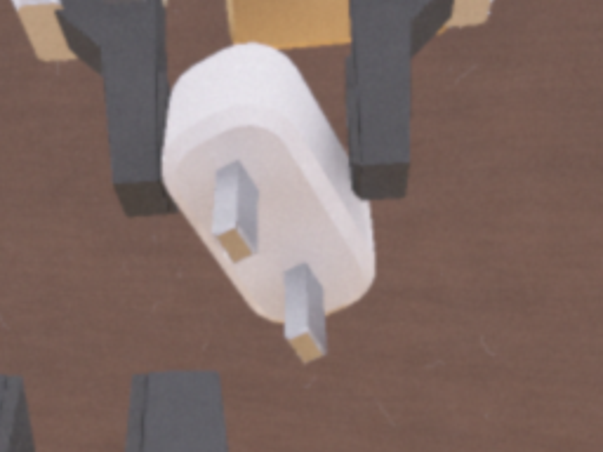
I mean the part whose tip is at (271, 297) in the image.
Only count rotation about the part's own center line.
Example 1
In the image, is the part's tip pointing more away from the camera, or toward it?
Toward
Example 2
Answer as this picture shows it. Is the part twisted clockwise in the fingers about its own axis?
No
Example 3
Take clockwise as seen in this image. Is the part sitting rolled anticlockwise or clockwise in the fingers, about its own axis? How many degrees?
Anticlockwise, 25°
